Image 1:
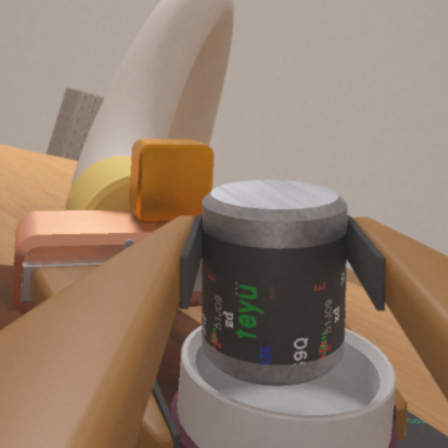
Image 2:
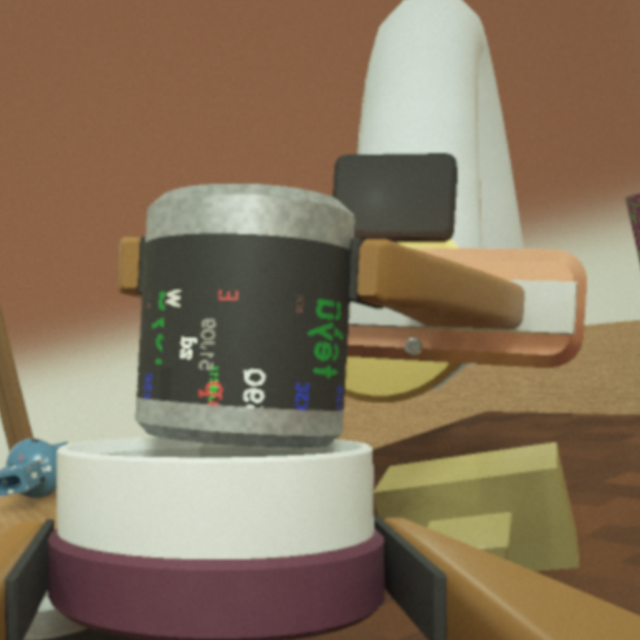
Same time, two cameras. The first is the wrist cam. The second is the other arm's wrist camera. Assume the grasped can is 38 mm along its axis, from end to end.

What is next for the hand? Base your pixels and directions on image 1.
Swing the grasped can's rear end 4 deg right, pivoting on its leading end. Shift the grasped can 3.6 mm right. Then slide it straight in.
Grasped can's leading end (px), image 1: (272, 352)
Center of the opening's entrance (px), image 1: (287, 355)
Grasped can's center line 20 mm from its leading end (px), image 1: (273, 268)
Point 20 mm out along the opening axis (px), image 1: (294, 272)
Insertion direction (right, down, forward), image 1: [-0.08, 1.00, 0.06]
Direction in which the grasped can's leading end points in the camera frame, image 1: [-0.01, 1.00, 0.07]
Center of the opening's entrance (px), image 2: (213, 445)
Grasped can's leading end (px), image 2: (236, 438)
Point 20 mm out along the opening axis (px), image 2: (212, 320)
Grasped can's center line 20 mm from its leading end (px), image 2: (244, 313)
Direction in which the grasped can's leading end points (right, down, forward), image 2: [-0.06, 1.00, -0.02]
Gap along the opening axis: 1.1 mm
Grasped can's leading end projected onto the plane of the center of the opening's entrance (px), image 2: (237, 445)
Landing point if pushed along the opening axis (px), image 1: (271, 356)
